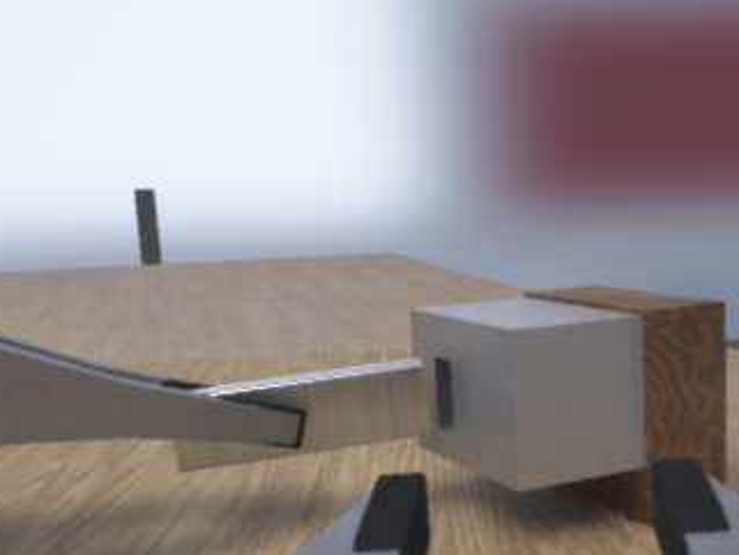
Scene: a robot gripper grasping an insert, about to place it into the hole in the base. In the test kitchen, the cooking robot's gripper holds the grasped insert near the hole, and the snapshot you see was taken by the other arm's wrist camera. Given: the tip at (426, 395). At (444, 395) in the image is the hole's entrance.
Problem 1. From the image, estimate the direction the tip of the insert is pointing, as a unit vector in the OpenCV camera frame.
[0.97, -0.15, 0.18]

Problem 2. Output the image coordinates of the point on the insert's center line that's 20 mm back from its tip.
(360, 405)

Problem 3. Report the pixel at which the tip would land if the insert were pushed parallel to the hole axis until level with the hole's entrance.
(438, 393)

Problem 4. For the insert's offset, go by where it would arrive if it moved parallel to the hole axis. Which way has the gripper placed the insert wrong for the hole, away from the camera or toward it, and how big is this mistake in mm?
Away from the camera, 4.1 mm.

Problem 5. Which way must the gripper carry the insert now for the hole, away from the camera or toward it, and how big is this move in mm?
Toward the camera, 4.1 mm.

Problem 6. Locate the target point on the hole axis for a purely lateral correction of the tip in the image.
(432, 397)

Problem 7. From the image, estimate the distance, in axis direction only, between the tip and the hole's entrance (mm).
4.0 mm

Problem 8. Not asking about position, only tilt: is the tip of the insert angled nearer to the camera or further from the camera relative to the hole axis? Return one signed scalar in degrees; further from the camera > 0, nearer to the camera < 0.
-21

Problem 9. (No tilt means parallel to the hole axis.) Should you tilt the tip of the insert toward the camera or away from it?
away

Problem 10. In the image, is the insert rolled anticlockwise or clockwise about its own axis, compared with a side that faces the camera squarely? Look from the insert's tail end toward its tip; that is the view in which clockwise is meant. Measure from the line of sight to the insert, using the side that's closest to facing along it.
Clockwise

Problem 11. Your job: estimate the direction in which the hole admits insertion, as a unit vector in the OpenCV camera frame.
[0.84, -0.13, 0.52]

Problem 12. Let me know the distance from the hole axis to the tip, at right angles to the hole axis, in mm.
4.1 mm
